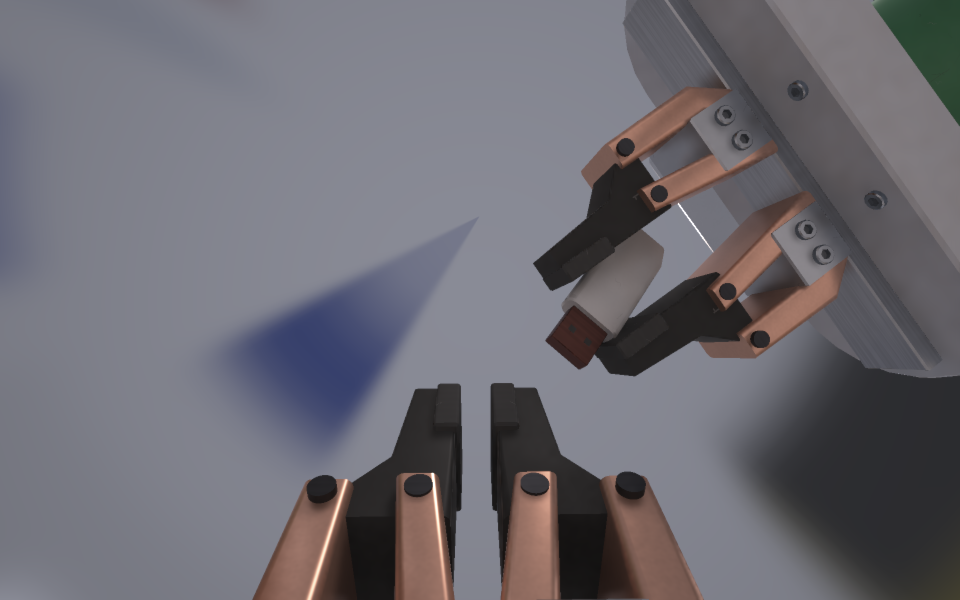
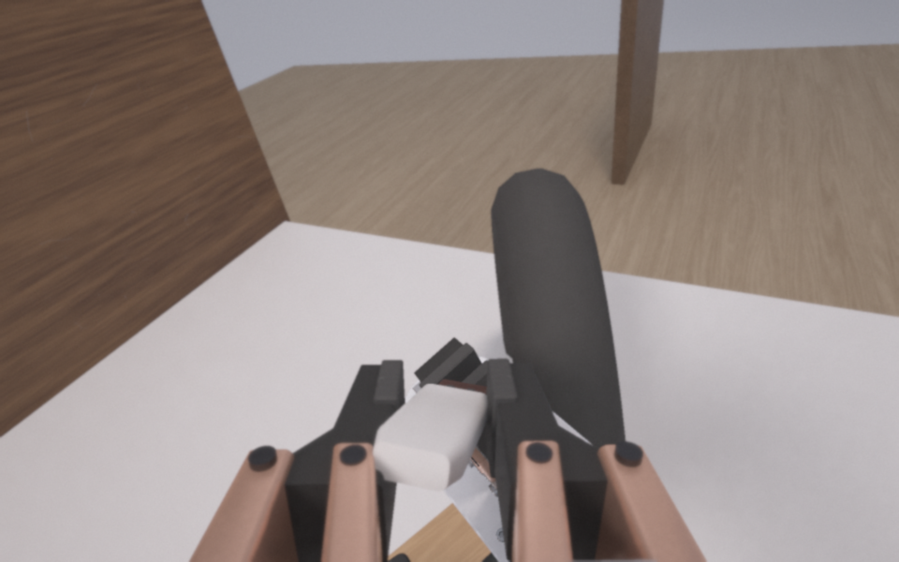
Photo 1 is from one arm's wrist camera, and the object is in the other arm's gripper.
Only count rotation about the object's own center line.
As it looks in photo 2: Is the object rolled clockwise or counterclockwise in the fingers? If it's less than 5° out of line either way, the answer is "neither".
clockwise

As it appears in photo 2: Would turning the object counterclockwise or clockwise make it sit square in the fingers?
counterclockwise

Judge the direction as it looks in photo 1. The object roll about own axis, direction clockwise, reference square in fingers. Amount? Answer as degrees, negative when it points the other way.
-7

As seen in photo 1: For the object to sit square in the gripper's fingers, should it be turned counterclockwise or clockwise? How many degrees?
clockwise, 7°
